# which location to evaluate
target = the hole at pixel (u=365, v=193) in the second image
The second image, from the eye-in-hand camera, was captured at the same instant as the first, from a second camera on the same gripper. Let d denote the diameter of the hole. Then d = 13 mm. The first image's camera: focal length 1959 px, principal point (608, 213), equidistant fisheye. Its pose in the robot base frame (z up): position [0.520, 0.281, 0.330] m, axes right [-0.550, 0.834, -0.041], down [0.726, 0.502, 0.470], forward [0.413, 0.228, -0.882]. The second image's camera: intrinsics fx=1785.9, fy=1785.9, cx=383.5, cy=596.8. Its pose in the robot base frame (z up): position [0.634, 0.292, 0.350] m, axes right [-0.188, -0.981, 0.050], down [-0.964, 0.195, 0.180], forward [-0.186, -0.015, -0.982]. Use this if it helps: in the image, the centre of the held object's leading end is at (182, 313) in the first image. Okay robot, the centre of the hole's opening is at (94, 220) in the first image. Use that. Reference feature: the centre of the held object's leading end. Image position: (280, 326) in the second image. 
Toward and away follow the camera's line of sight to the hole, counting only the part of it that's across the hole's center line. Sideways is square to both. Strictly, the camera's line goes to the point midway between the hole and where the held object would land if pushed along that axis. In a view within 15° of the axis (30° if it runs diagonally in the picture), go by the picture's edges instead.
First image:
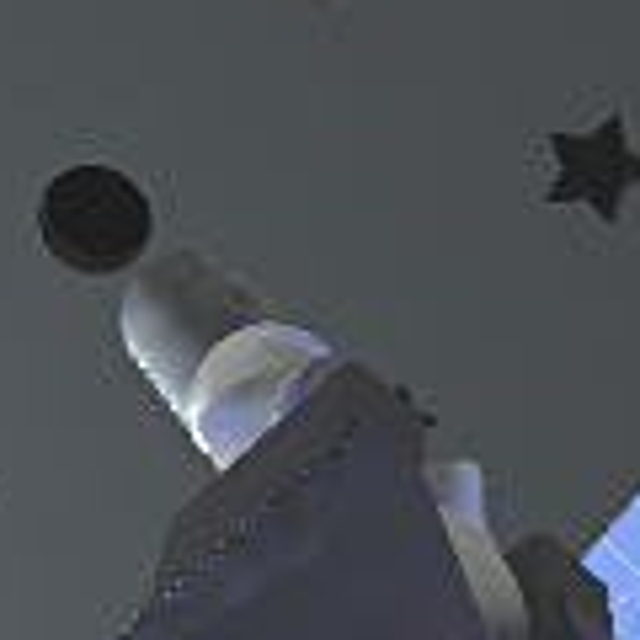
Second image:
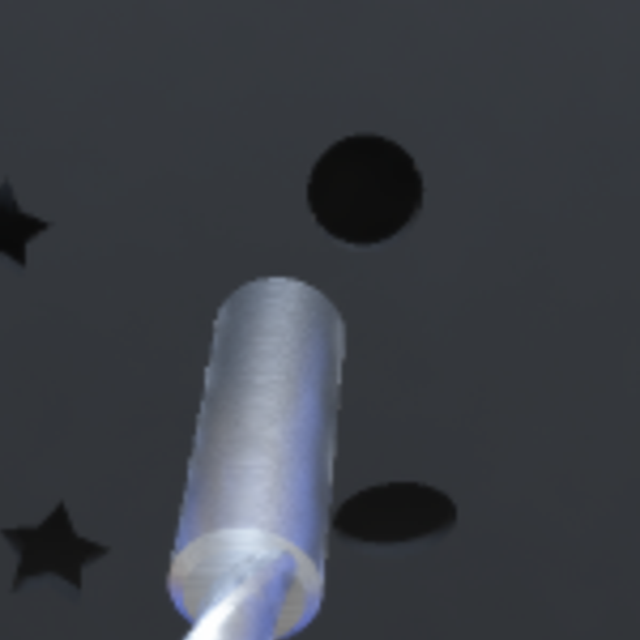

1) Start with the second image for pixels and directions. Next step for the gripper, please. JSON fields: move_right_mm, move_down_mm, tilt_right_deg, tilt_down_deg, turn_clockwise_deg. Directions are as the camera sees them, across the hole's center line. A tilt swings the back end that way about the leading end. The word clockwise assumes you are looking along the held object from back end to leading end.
{"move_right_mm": 10.0, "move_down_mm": -9.4, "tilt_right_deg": 5, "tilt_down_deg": -21, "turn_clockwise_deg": 0}
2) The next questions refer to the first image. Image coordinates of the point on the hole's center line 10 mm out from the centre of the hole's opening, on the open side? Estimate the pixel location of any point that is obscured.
(78, 253)
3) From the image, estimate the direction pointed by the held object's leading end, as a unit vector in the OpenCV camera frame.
[-0.38, -0.13, 0.92]
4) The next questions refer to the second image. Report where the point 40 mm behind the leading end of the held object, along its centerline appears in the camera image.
(244, 592)
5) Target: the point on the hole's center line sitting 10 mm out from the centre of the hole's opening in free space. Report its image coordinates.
(370, 206)
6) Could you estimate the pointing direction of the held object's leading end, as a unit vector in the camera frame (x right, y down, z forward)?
[0.03, -0.66, 0.75]
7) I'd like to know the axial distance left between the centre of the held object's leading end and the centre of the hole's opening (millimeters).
27 mm
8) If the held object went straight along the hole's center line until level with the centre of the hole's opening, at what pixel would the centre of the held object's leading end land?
(277, 278)
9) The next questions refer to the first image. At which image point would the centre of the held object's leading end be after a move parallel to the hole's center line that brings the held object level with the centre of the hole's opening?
(215, 218)
